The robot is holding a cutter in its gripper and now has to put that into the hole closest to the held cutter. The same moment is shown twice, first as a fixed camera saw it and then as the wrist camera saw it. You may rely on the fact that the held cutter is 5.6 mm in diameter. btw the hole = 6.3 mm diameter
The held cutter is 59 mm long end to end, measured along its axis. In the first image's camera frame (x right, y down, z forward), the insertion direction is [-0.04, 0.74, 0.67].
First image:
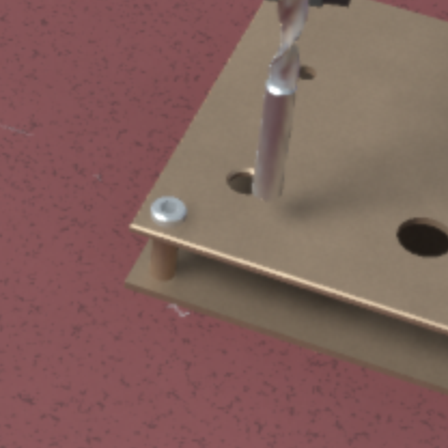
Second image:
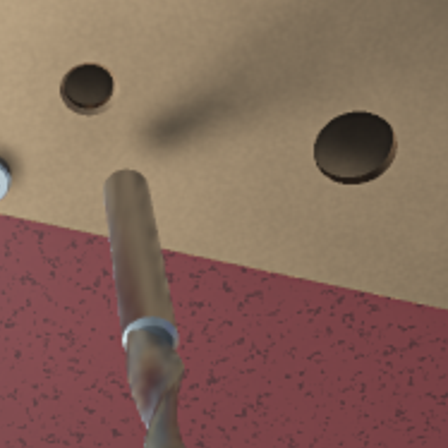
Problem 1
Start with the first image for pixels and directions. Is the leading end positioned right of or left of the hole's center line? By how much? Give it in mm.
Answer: Right, 4.1 mm
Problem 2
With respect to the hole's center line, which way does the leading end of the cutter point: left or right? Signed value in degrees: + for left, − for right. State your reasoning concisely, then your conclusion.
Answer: Leading end at (266, 192)
30 mm back along its center line: (284, 66)
If it were straight, that would be at (284, 66)
The difference has a component of 0.0 px right
At about 5.77 px/mm, that's 0.0 / 5.77 = 0.0 mm
Its tail end leans asin(0.0 / 30) = 0° that way
Final answer: 0
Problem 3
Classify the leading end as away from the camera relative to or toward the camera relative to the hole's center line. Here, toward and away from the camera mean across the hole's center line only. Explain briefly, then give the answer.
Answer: The first image: leading end at (266, 192), hole at (246, 180)
The second image: leading end at (125, 186), hole at (89, 89)
Let g be the gap along the axis, d the offset away from the first image's camera, and s the offset to the right in the first image
s ≈ 4.1 mm
In the first image it looks -1.7 mm out along the axis: 0.74 g + 0.67 d = -1.7
In the second image it looks 12.0 mm out along the axis: 0.49 g - 0.86 d + 0.11 s = 12.0
Solving: g = 6.5 mm, d = -9.7 mm
Final answer: Toward
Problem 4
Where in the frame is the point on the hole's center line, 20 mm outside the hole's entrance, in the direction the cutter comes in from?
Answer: (256, 100)
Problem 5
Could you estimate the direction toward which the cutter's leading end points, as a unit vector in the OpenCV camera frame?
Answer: [-0.04, 0.74, 0.67]
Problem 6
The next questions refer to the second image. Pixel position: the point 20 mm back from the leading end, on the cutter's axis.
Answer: (144, 299)
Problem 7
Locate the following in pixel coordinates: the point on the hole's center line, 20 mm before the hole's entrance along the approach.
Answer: (101, 182)
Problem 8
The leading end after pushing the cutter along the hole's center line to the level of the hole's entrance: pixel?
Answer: (120, 156)
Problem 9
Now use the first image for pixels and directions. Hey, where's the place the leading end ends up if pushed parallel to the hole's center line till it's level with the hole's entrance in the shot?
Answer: (263, 218)
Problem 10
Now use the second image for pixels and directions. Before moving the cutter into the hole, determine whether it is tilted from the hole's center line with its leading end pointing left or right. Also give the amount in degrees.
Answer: 0 deg
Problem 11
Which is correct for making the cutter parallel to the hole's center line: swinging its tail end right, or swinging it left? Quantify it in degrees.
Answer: 0 deg
